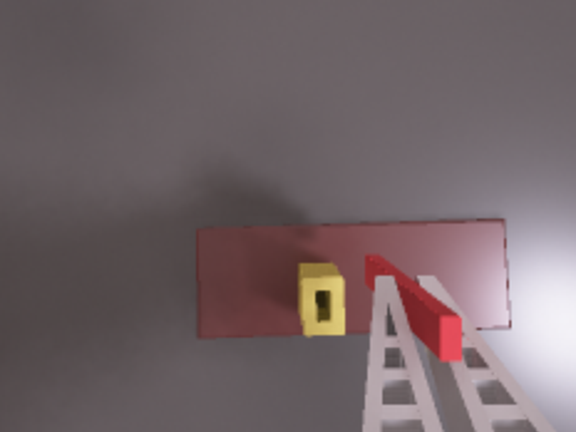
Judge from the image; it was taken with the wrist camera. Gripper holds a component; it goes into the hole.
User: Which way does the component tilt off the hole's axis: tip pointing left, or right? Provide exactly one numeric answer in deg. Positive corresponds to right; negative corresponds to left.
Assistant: -5
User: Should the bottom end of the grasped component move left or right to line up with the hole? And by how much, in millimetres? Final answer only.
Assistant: Left, 12.5 mm
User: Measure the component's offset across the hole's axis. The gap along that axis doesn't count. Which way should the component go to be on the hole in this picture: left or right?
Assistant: left
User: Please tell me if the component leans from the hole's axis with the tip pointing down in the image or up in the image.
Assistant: Up
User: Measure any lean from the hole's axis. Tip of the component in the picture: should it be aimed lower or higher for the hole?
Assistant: lower
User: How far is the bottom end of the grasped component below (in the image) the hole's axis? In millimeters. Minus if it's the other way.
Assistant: -10.1
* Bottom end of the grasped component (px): (371, 268)
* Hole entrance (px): (323, 306)
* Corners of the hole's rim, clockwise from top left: (315, 290), (330, 290), (331, 321), (316, 322)
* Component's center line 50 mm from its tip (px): (437, 326)
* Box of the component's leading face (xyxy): [364, 253, 378, 284]
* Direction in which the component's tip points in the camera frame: [-0.09, 0.03, 1.00]
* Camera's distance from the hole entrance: 18.4 cm
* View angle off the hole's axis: 13°
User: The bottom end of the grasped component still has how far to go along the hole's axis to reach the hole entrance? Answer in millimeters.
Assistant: Unclear from nearly end-on: about 0 to 19 mm. A look from the side would settle it.
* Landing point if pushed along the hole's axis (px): (370, 267)
